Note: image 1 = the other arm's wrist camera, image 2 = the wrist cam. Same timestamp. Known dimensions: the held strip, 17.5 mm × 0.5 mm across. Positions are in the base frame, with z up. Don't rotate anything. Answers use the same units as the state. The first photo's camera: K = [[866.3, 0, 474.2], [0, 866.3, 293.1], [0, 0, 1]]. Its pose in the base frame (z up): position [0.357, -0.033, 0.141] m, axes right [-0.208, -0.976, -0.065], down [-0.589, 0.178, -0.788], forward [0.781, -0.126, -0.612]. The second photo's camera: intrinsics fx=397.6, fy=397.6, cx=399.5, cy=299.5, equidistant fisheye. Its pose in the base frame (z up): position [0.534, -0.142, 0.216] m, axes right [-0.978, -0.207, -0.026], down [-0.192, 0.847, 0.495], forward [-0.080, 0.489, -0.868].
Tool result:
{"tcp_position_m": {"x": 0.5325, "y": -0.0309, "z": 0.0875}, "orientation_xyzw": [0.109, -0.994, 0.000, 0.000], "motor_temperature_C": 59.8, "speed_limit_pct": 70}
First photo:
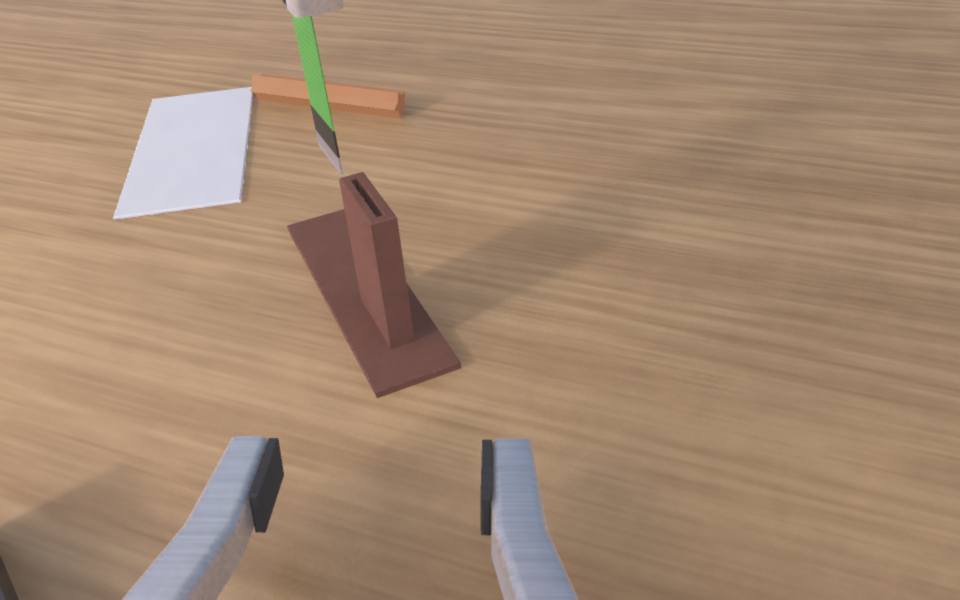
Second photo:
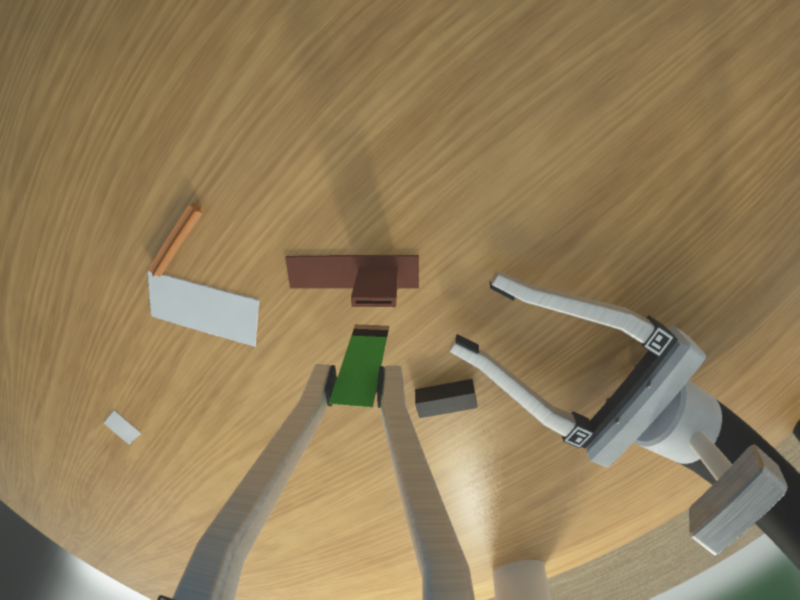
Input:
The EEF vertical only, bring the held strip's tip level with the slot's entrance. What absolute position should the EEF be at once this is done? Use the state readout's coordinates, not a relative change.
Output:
{"x": 0.5325, "y": -0.0309, "z": 0.0761}

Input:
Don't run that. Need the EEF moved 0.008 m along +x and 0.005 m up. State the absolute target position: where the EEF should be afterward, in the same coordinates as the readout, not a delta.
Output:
{"x": 0.5405, "y": -0.0309, "z": 0.0925}
